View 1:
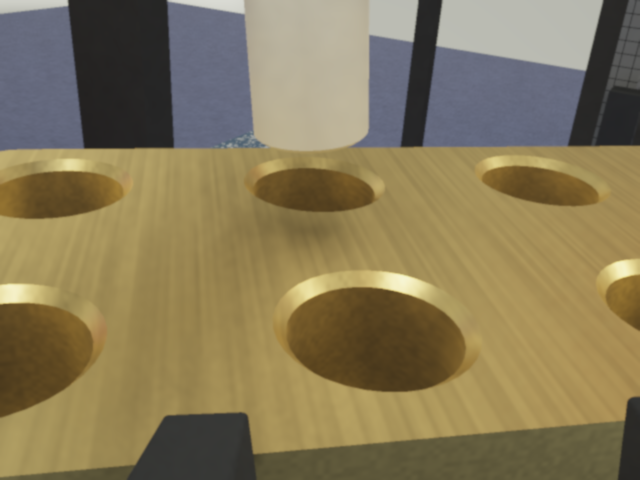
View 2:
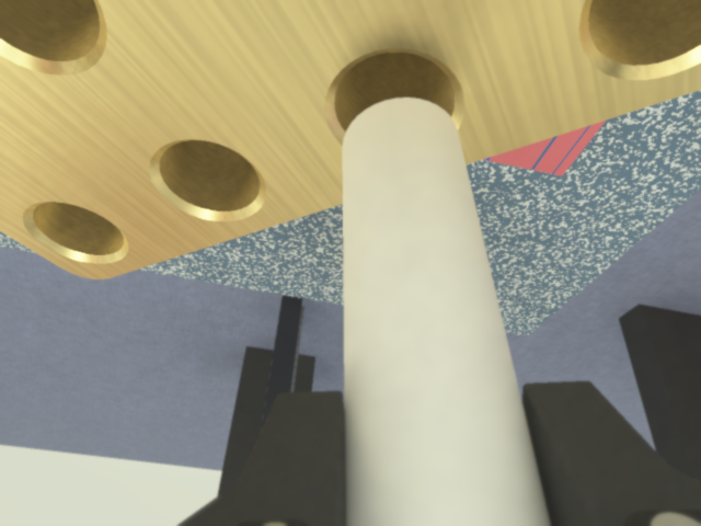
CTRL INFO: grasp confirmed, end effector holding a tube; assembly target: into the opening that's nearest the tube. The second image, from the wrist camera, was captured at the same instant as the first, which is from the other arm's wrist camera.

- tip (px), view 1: x=311, y=134
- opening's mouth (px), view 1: x=314, y=182
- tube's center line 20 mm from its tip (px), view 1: x=307, y=37
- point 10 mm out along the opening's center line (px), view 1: x=317, y=138
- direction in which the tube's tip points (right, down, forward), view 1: [0.03, 0.87, 0.48]
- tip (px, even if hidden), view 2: x=399, y=145
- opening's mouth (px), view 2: x=393, y=112
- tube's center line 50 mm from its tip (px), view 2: x=425, y=362
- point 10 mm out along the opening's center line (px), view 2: x=393, y=143
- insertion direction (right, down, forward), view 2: [0.06, -0.81, 0.58]
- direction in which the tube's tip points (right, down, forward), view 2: [-0.01, -0.78, 0.62]
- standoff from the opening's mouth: 10.7 mm
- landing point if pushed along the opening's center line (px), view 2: x=399, y=112
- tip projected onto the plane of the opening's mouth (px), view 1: x=308, y=181

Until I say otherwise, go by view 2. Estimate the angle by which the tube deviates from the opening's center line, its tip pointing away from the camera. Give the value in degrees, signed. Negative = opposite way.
+3

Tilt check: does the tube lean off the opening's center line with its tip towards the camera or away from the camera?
away

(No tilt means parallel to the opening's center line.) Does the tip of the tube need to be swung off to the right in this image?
Yes.
